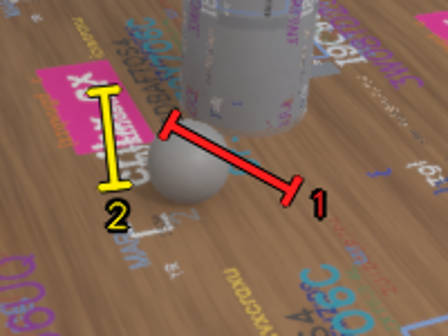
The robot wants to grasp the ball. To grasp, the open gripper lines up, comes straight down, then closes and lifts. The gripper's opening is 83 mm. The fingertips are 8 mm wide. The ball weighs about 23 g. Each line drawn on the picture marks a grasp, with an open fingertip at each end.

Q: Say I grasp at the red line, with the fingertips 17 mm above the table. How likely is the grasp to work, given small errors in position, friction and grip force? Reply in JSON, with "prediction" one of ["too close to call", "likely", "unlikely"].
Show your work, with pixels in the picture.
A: Open fingertips: (169, 124) and (291, 191)
Way in: clear.
The fingers overlap it by 13 mm from their tips.
They only catch its edge, so the first finger pushes it aside.
Answer: {"prediction": "unlikely"}
